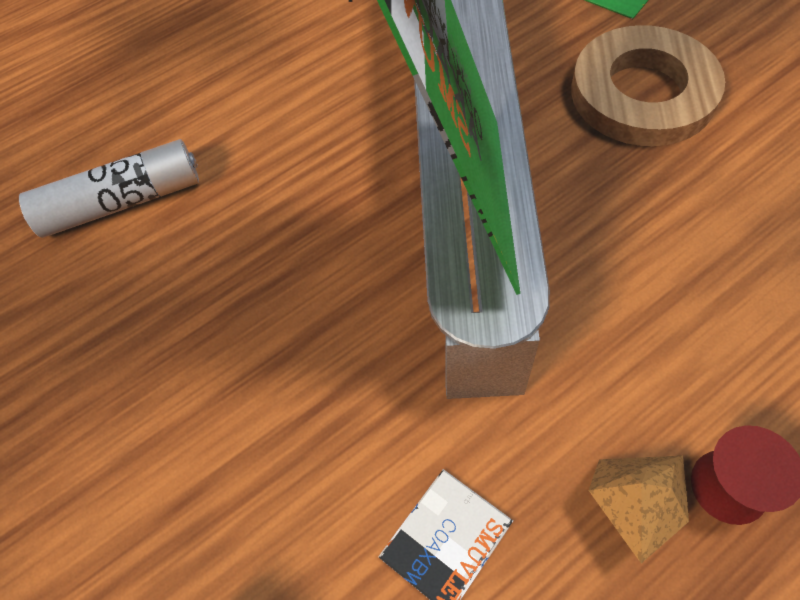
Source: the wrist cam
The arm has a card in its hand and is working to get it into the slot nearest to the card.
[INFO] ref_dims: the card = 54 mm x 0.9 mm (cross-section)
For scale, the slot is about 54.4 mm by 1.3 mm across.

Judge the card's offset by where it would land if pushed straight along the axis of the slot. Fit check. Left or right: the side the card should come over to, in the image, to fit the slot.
Left

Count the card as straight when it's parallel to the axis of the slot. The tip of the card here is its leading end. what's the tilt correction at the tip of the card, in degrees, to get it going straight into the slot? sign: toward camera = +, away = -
-3.3°

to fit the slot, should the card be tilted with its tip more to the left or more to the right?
left

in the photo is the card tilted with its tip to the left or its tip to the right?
right

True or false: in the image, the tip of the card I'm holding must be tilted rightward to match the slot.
False
